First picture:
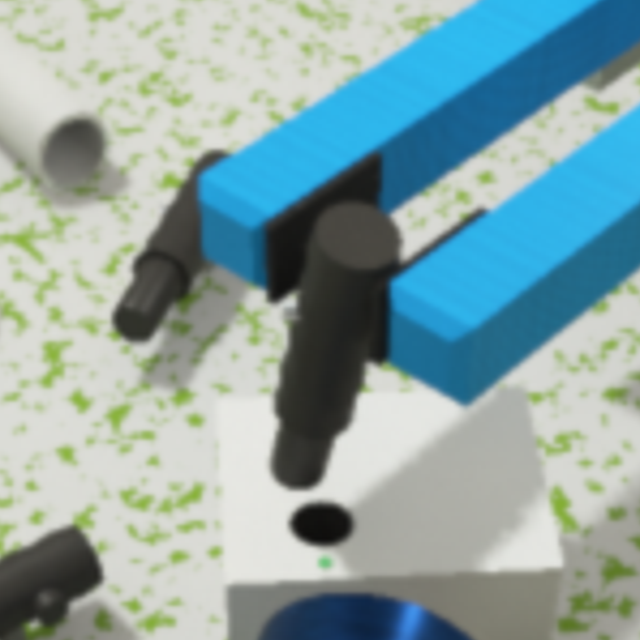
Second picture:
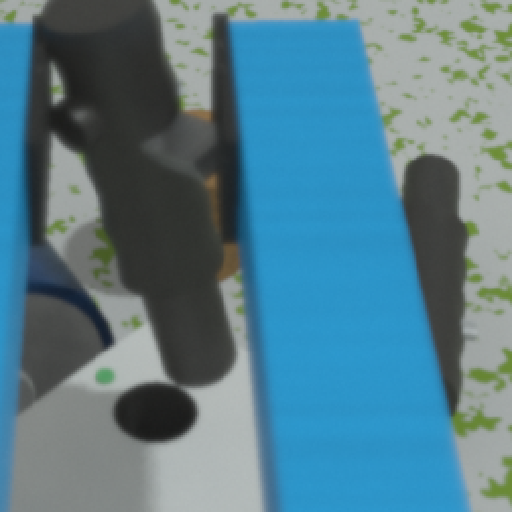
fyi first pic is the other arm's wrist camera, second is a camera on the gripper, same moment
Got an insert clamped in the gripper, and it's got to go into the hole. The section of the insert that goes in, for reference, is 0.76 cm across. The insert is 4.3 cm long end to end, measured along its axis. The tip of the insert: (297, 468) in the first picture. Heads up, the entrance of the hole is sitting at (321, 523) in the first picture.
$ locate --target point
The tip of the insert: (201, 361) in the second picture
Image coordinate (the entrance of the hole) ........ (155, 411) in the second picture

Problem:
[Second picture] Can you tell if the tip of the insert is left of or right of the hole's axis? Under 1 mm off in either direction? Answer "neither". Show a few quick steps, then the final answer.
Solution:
Tip at (201, 361), hole at (155, 411)
Gap along the axis ≈ 6.9 mm
Pushed straight in, it lands at (200, 412)
Its miss has a component of 44.5 px right
Scale that way ≈ 9.86 px/mm
Offset = 44.5 / 9.86 = 4.5 mm
=> right

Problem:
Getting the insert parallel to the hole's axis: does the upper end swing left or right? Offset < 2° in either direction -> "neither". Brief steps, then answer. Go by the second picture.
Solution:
Tip at (201, 361)
30 mm back along its center line: (129, 120)
If it were straight, that would be at (205, 114)
The difference has a component of 75.7 px left
At about 11.06 px/mm, that's 75.7 / 11.06 = 6.8 mm
Its upper end leans asin(6.8 / 30) = 13° that way, so its tip points right
=> right
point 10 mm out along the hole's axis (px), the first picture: (322, 468)
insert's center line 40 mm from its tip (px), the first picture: (354, 253)
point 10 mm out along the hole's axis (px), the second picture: (155, 337)
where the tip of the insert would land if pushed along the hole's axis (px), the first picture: (297, 506)

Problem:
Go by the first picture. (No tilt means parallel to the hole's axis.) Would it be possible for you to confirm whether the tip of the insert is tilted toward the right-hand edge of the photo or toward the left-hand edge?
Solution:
It is tilted toward the left-hand edge.
